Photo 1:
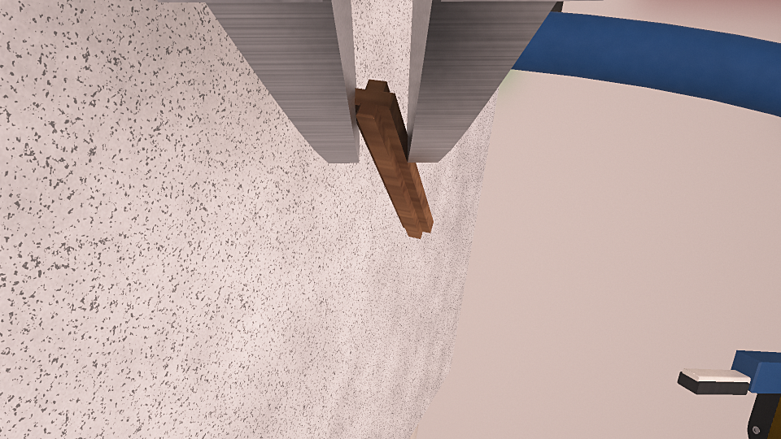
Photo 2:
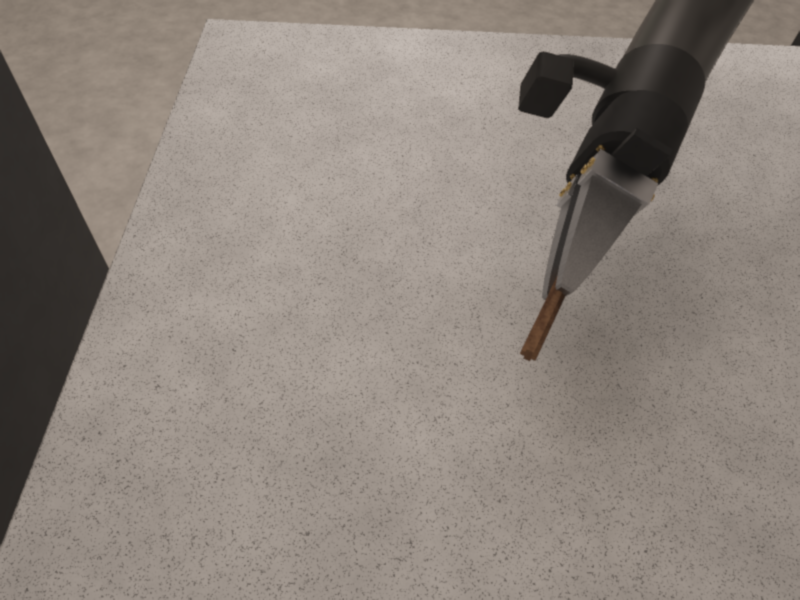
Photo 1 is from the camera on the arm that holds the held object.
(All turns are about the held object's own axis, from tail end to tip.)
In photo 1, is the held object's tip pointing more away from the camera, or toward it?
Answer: away
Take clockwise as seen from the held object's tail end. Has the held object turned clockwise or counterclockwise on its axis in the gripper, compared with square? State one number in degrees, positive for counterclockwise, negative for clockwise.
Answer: -17
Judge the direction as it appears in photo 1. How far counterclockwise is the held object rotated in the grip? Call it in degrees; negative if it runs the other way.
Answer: -17
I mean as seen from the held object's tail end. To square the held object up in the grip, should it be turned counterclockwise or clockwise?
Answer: counterclockwise
